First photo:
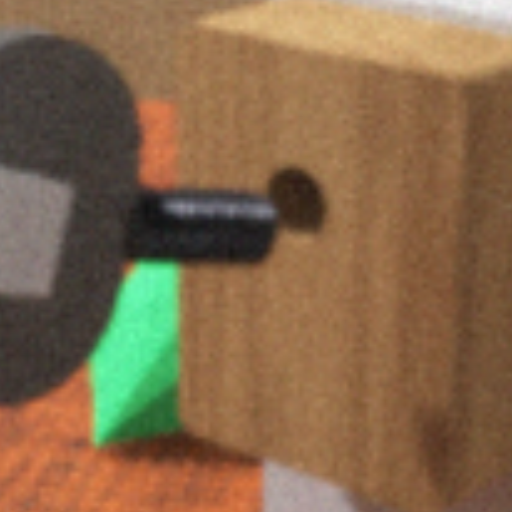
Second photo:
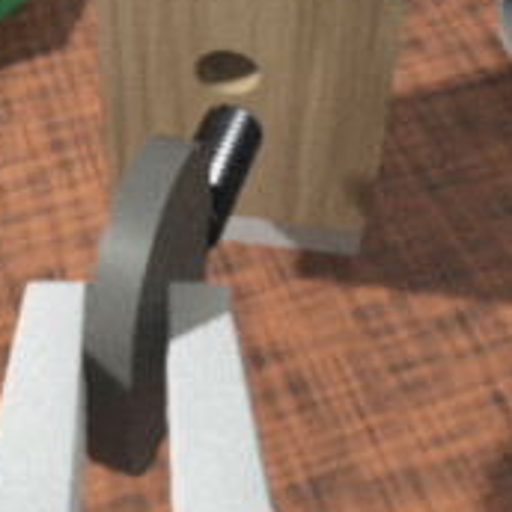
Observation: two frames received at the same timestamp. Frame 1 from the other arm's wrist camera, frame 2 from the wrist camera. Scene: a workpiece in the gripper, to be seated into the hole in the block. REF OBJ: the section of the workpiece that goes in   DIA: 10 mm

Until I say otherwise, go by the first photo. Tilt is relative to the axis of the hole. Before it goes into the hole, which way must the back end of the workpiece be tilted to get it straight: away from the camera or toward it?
The back end must be tilted 3° toward the camera.
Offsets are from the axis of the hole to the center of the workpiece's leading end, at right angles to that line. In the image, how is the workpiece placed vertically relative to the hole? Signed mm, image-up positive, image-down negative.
-1.1 mm
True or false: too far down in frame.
True
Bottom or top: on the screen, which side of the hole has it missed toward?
bottom
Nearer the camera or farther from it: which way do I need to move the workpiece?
Farther from it.
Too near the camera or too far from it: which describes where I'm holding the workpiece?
Too near the camera.
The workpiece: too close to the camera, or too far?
Too close
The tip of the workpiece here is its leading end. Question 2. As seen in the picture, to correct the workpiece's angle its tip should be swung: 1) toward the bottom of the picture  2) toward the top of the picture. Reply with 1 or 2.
2
